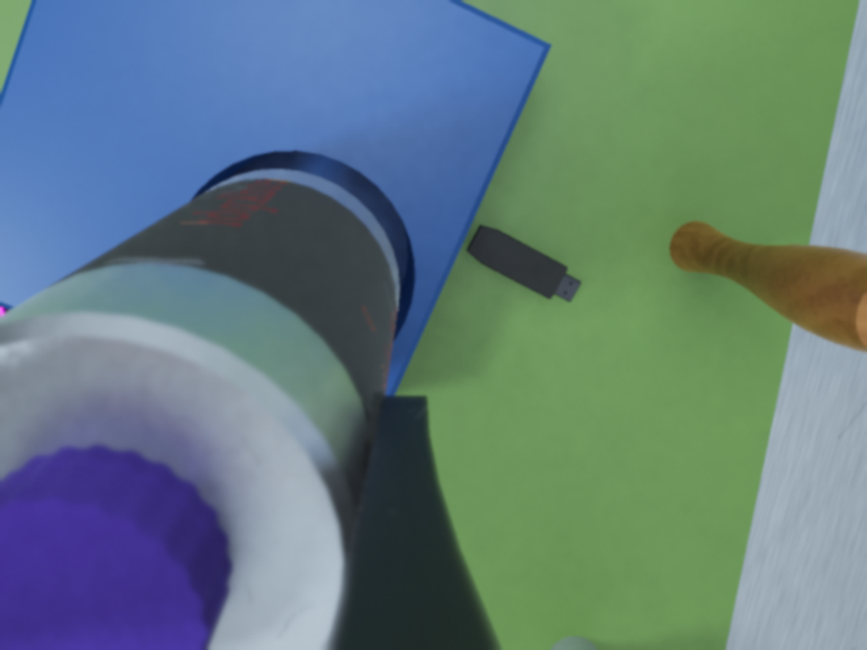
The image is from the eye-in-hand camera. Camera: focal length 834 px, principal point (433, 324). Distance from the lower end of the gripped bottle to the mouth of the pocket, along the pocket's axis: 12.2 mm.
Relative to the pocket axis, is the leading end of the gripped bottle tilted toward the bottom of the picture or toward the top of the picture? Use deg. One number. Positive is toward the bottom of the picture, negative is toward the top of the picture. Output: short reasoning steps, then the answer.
Leading end at (284, 284)
50 mm back along its center line: (242, 349)
If it were straight, that would be at (260, 326)
The difference has a component of 22.2 px toward the bottom of the picture
At about 4.81 px/mm, that's 22.2 / 4.81 = 4.6 mm
Its back end leans asin(4.6 / 50) = 5° that way, so its leading end points toward the top of the picture
Final answer: -5
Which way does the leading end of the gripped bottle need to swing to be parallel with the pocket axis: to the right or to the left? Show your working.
Leading end at (284, 284)
50 mm back along its center line: (242, 349)
If it were straight, that would be at (260, 326)
The difference has a component of 19.3 px to the left
At about 5.02 px/mm, that's 19.3 / 5.02 = 3.8 mm
Its back end leans asin(3.8 / 50) = 4° that way, so its leading end points to the right
Final answer: left
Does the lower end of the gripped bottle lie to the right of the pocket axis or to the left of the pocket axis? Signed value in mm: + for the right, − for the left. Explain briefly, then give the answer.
Leading end at (284, 284), pocket at (293, 275)
Gap along the axis ≈ 12.2 mm
Pushed straight in, it lands at (288, 276)
Its miss has a component of 4.8 px to the left
Scale that way ≈ 3.69 px/mm
Offset = 4.8 / 3.69 = 1.3 mm
Final answer: -1.3
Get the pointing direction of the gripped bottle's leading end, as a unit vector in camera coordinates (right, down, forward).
[0.00, -0.31, 0.95]
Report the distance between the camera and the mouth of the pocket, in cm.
23.2 cm
